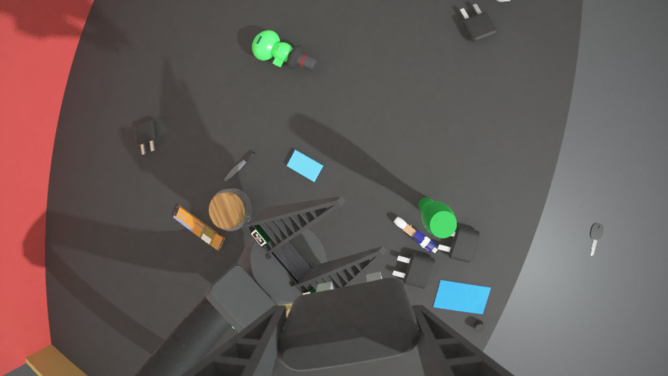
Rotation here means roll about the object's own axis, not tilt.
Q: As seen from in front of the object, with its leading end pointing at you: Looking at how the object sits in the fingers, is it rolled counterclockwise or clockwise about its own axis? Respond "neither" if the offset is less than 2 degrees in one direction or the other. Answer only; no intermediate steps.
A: Clockwise
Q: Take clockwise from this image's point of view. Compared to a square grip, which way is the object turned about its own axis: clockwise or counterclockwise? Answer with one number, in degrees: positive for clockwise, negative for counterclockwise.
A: -13
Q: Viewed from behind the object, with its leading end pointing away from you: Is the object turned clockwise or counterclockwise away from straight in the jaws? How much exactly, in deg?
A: Counterclockwise, 13 degrees
